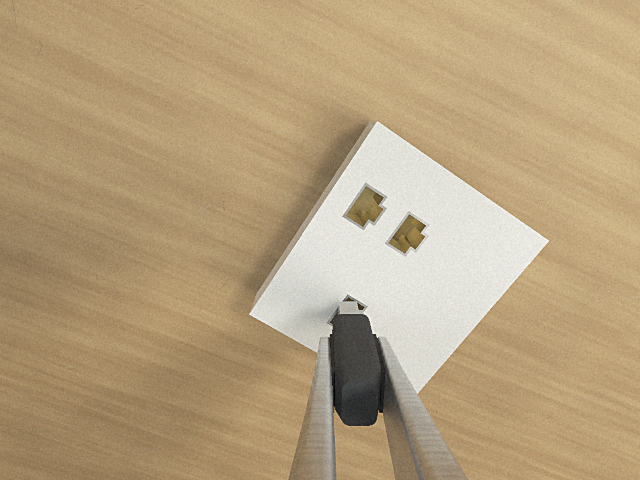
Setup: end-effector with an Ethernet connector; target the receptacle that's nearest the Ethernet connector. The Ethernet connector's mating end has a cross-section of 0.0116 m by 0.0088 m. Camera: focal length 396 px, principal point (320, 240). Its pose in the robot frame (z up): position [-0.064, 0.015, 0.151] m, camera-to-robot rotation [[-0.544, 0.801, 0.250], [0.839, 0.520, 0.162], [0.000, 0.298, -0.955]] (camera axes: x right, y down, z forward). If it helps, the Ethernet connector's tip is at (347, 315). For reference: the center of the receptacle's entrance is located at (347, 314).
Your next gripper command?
Turn the Ethernet connector 33.0° clockwise, as seen from its tail end. Then slide it straight in.
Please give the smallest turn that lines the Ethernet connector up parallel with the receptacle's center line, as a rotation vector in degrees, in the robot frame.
[0, 0, 0]
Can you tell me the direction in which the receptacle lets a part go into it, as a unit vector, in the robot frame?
[0.00, 0.00, -1.00]
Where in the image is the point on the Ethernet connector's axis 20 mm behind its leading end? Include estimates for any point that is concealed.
(351, 345)
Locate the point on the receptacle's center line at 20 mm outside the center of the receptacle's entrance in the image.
(351, 344)
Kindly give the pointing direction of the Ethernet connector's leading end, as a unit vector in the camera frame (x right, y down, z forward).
[0.00, -0.30, 0.95]
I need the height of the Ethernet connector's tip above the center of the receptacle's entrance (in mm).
1.1
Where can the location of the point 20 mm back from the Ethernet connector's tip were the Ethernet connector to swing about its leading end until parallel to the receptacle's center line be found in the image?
(351, 345)
